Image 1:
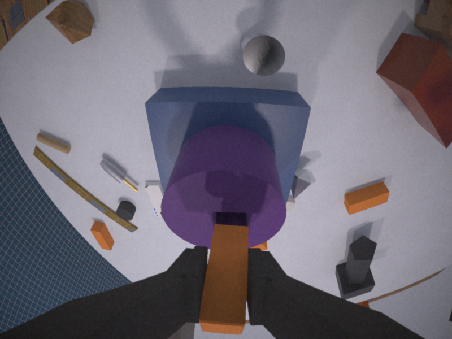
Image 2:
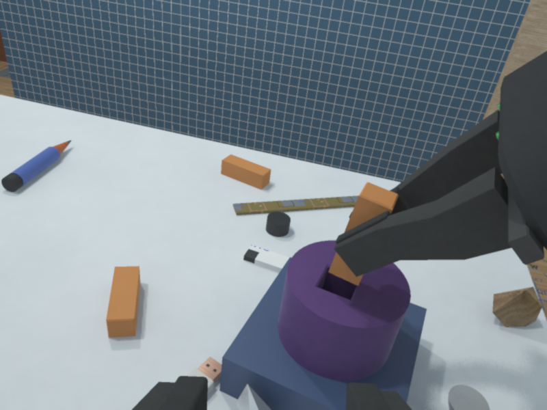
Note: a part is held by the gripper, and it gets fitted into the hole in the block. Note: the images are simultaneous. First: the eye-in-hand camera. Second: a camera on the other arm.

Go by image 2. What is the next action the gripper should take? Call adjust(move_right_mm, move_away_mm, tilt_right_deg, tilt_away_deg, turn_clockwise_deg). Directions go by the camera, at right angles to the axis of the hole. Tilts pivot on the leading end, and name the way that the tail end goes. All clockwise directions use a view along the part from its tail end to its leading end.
adjust(-2.5, 0.1, -6, -2, 0)
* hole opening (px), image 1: (231, 224)
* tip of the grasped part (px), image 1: (231, 234)
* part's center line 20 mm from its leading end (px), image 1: (227, 268)
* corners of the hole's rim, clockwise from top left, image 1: (214, 212), (250, 214), (247, 234), (214, 233)
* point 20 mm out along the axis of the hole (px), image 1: (230, 257)
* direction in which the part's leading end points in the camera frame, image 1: [0.09, -0.54, 0.84]
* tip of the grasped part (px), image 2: (346, 271)
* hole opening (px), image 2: (339, 281)
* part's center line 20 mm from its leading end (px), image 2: (359, 241)
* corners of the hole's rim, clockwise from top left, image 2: (328, 265), (360, 277), (350, 299), (317, 285)
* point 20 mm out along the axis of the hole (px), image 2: (346, 252)
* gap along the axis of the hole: 8.6 mm
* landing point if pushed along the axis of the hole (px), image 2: (343, 283)
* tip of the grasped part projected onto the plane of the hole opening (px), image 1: (231, 221)
